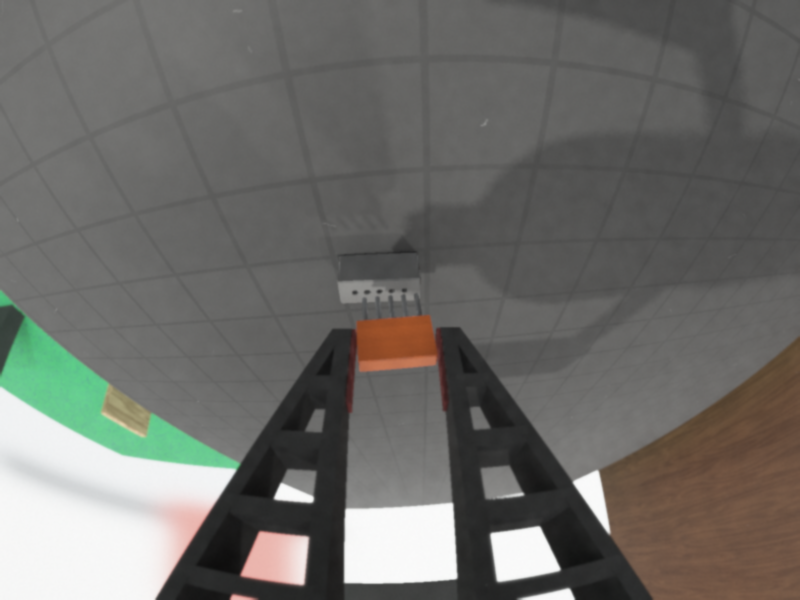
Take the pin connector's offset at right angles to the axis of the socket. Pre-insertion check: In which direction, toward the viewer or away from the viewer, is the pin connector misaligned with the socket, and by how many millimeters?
Toward the viewer, 3.0 mm

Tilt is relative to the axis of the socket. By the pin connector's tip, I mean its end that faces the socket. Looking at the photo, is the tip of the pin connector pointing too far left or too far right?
It's pointing too far left.

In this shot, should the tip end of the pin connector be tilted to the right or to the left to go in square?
It should be tilted to the right.

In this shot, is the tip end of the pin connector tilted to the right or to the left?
It's tilted to the left.

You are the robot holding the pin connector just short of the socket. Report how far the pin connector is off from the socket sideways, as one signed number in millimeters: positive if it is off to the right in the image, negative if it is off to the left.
+2.9 mm
